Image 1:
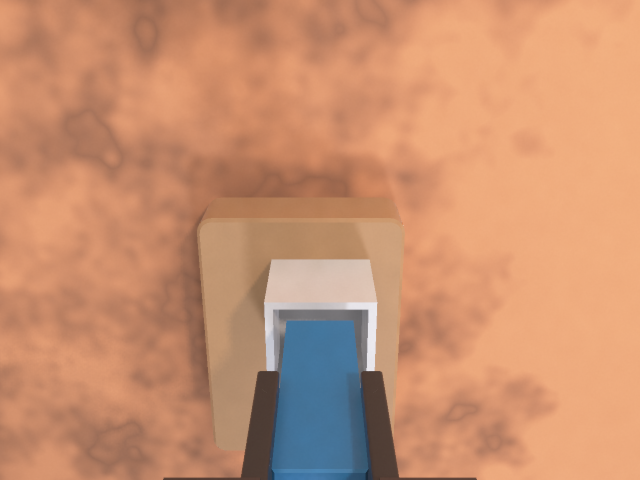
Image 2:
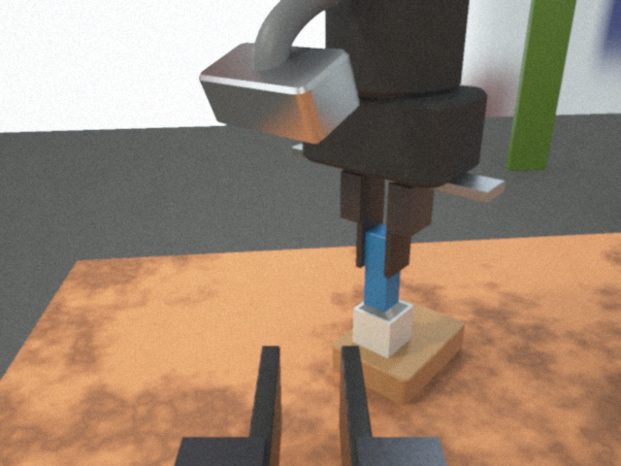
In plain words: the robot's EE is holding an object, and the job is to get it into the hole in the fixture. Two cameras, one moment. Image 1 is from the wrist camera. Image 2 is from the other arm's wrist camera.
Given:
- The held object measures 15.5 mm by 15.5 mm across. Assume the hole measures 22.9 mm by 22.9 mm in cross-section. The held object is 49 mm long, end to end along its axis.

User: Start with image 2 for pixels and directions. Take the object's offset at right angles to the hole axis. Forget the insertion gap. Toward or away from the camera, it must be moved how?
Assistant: Away from the camera

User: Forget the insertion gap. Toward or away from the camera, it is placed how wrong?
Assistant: Too much toward the camera

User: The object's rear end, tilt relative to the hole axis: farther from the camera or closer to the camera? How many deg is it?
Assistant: 0 degrees
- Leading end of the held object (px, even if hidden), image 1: (320, 348)
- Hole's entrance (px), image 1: (320, 350)
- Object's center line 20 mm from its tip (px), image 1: (320, 399)
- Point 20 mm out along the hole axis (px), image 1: (320, 401)
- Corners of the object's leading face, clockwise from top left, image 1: (288, 321), (351, 321), (350, 374), (289, 374)
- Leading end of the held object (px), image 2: (381, 303)
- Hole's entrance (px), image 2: (383, 307)
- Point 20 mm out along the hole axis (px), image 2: (385, 279)
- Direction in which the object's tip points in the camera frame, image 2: [0.01, 0.91, 0.42]
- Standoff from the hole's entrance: 4.4 mm
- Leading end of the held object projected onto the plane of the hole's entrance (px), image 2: (380, 309)
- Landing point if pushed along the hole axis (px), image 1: (319, 338)
